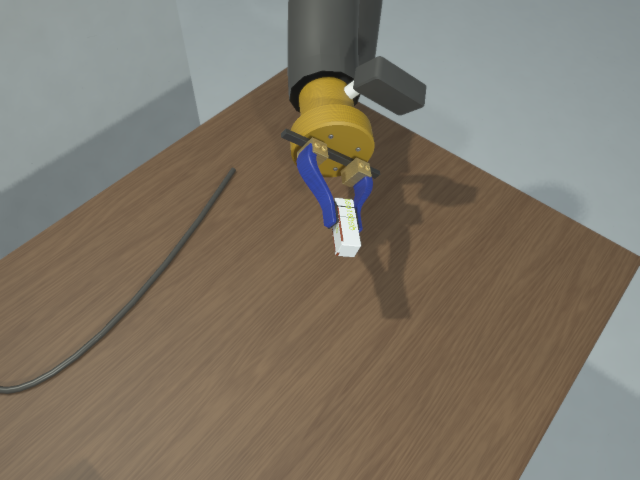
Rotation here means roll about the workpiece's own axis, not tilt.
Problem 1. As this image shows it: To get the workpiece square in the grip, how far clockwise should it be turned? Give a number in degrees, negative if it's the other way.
21
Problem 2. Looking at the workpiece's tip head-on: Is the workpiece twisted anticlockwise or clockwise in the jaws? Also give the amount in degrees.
Anticlockwise, 21°
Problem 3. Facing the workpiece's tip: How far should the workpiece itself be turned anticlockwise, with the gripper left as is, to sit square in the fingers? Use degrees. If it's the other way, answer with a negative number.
-21
